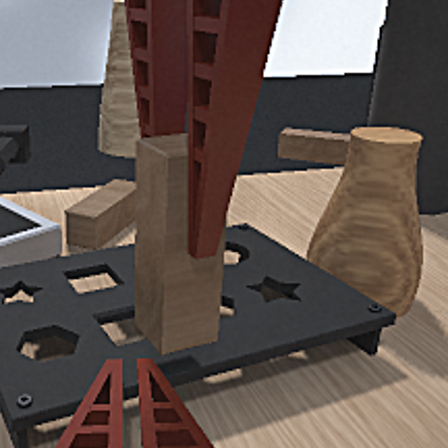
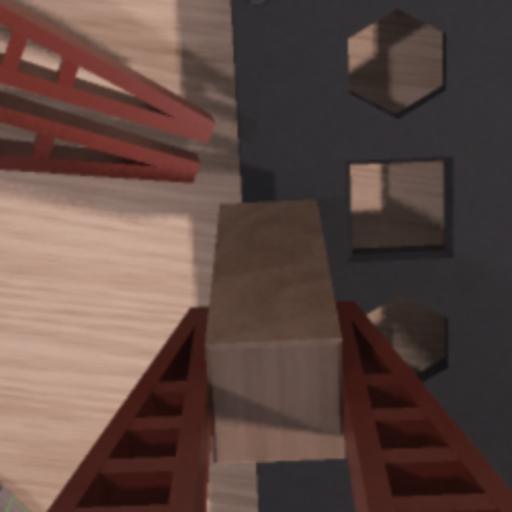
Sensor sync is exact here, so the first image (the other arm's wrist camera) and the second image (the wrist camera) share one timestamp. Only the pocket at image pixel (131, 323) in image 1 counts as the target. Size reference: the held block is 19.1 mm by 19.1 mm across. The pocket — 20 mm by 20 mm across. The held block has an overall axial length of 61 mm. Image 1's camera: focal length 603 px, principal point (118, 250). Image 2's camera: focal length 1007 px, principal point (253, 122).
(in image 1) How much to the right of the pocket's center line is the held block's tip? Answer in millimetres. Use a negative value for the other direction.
14
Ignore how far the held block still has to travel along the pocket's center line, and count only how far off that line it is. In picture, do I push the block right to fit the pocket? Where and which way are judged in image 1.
No
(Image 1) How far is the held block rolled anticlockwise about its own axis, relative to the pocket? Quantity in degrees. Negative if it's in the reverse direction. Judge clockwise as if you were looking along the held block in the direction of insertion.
0
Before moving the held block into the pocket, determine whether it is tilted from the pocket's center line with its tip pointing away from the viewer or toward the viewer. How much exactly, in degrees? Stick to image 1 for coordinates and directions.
0°
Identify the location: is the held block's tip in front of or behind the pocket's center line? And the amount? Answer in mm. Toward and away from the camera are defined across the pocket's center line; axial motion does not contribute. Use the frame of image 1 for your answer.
In front, 23 mm
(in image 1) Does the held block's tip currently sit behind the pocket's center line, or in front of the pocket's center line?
In front
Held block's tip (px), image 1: (174, 333)
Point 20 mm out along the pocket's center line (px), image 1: (132, 272)
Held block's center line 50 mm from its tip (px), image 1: (181, 180)
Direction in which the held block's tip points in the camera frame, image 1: [0.00, 0.91, 0.42]
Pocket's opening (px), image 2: (399, 210)
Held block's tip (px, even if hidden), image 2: (270, 245)
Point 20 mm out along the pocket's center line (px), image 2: (414, 245)
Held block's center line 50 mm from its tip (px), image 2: (274, 368)
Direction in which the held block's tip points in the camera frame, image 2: [0.00, -0.25, 0.97]
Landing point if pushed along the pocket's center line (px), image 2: (269, 226)
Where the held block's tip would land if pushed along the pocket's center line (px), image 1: (173, 363)
